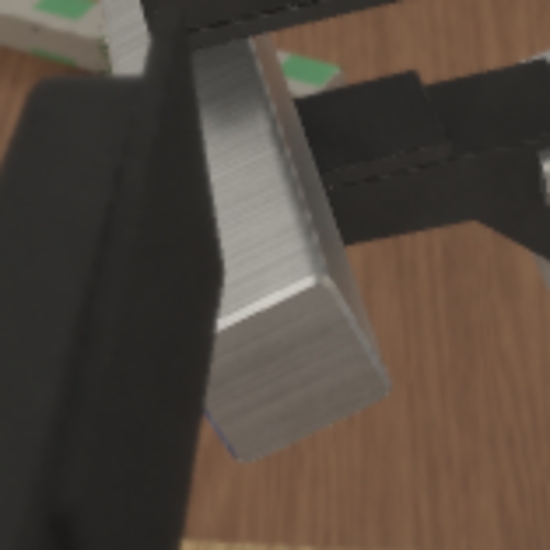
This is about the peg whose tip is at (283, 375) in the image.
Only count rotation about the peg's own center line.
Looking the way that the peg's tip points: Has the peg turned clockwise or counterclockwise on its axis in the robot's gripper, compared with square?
clockwise

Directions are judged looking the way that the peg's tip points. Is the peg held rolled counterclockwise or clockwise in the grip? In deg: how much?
14 degrees clockwise
